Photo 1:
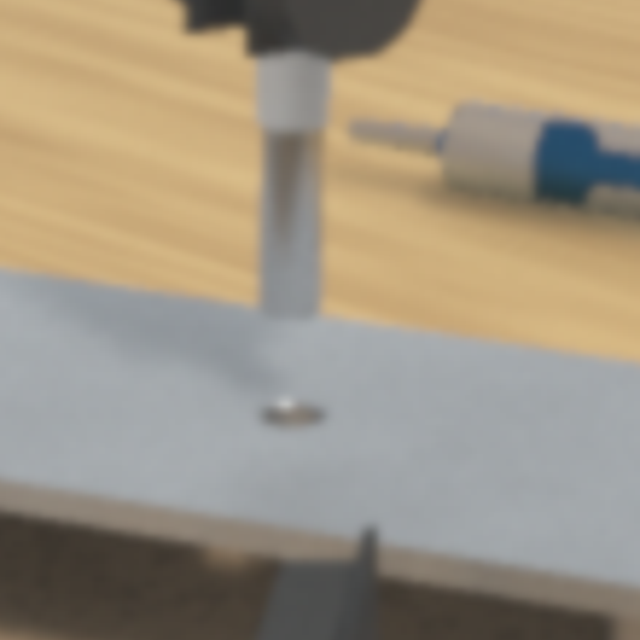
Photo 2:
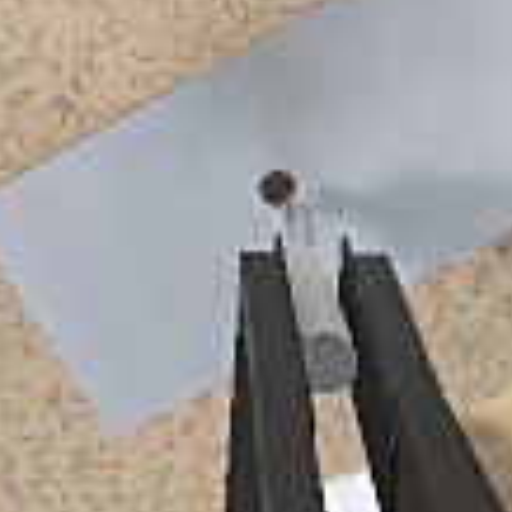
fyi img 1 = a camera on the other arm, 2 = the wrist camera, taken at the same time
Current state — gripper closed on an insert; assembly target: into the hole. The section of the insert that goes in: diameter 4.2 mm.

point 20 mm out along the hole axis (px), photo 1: (295, 125)
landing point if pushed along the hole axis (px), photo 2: (288, 194)

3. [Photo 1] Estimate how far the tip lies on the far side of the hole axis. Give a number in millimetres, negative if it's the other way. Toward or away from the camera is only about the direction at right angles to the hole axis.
+1.4
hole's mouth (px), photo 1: (291, 413)
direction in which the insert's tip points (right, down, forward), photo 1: [-0.05, 0.97, 0.25]
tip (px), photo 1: (290, 311)

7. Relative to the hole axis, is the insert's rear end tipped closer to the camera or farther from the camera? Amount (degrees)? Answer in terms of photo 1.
0 degrees
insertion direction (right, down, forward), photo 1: [-0.05, 0.97, 0.25]
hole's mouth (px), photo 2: (278, 189)
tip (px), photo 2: (292, 216)
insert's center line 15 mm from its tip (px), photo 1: (293, 94)
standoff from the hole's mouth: 6.7 mm

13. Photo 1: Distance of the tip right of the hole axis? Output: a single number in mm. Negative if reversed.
-0.2
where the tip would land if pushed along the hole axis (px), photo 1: (288, 406)
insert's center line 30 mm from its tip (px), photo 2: (318, 338)
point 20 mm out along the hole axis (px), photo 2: (292, 259)
